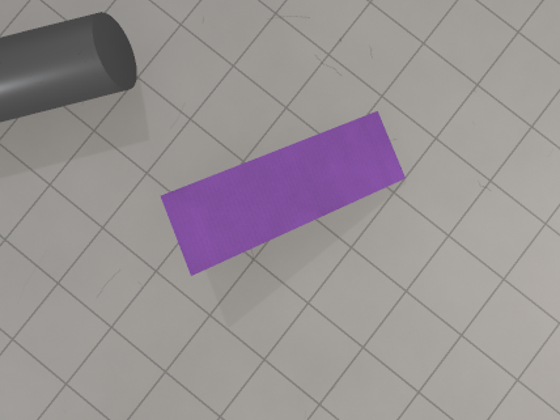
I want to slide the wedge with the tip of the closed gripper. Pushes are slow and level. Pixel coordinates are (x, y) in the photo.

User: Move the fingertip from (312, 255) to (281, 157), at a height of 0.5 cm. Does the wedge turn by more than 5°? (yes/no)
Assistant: yes

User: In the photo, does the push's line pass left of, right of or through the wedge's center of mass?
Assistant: Right of it

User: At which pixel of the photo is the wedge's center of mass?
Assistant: (265, 196)

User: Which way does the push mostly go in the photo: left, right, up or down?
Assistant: up
